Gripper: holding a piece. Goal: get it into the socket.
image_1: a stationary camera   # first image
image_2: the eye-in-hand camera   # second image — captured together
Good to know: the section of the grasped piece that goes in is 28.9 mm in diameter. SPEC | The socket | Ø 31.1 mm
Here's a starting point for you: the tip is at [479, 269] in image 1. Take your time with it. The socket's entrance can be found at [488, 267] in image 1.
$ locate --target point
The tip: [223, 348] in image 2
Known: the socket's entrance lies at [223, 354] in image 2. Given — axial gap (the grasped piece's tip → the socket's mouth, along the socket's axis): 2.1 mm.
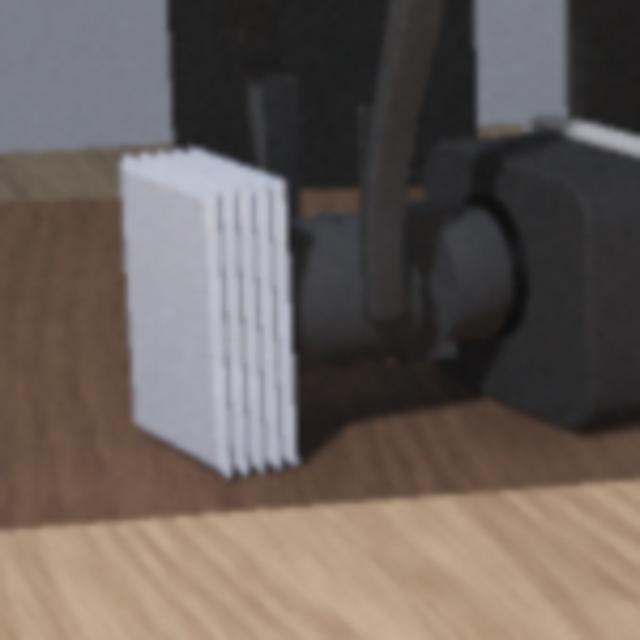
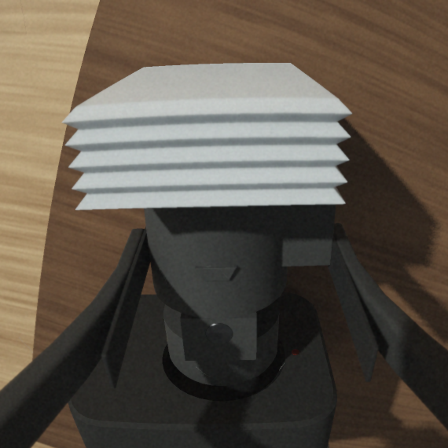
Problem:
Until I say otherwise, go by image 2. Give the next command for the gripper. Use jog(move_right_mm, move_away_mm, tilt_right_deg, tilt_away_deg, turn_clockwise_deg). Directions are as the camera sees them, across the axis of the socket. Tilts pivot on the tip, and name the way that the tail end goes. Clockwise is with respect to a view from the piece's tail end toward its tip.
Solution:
jog(0.0, -0.1, 0, 0, 0)

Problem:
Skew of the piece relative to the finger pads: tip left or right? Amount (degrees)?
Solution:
0°

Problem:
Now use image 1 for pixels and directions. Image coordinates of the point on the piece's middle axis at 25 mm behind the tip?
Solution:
[373, 285]

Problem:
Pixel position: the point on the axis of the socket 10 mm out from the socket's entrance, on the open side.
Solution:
[447, 273]

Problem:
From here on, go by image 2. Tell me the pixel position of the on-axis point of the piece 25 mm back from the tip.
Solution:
[219, 269]

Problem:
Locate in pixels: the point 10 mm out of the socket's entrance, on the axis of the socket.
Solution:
[222, 326]

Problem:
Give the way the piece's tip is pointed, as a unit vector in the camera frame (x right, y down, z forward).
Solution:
[0.02, 0.90, 0.44]

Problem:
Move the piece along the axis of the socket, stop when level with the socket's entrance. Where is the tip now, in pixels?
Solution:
[223, 354]

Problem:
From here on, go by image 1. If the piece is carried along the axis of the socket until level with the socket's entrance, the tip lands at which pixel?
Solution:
[488, 267]

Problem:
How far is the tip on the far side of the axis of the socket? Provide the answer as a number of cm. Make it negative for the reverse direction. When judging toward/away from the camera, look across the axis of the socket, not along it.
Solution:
0.00
